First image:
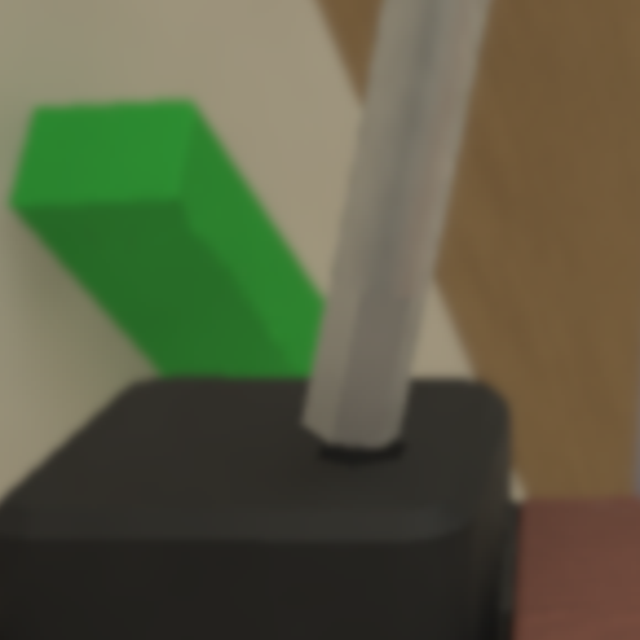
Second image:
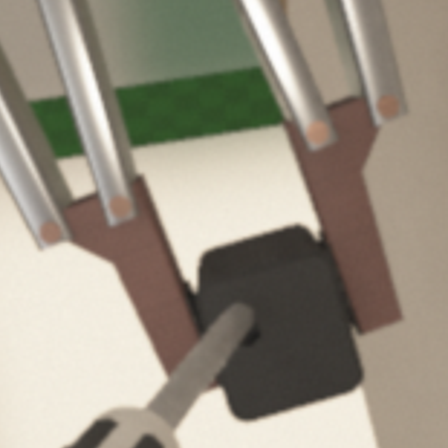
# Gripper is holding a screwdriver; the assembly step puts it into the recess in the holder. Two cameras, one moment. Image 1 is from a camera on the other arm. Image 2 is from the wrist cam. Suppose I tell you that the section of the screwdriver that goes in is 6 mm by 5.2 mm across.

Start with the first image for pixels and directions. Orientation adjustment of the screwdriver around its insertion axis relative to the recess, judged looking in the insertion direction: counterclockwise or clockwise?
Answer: counterclockwise
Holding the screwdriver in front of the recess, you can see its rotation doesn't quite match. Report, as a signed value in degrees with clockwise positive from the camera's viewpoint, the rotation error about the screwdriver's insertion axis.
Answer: +12.8 degrees
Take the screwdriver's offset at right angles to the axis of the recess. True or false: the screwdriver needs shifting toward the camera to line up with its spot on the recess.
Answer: False
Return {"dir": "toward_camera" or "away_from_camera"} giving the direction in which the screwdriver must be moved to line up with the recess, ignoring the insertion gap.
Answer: {"dir": "away_from_camera"}
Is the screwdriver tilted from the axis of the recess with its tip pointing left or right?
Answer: Left
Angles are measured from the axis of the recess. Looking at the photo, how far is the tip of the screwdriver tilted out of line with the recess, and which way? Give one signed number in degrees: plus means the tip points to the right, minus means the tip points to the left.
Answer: -12.6°
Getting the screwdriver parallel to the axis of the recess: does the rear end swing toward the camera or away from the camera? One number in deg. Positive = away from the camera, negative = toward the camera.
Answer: 2.9
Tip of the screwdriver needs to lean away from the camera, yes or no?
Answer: No
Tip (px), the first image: [349, 435]
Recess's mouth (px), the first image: [361, 450]
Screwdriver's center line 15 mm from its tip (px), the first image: [396, 203]
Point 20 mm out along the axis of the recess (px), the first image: [349, 143]
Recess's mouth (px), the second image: [246, 332]
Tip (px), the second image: [240, 316]
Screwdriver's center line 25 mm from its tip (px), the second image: [213, 350]
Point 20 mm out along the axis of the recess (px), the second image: [249, 355]
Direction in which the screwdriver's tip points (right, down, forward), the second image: [0.16, -0.25, 0.95]
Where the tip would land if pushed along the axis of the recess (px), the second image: [240, 313]
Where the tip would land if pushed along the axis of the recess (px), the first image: [351, 471]
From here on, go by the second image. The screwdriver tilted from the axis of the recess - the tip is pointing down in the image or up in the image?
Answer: Up
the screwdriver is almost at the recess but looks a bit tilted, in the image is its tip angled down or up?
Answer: its tip is angled up.
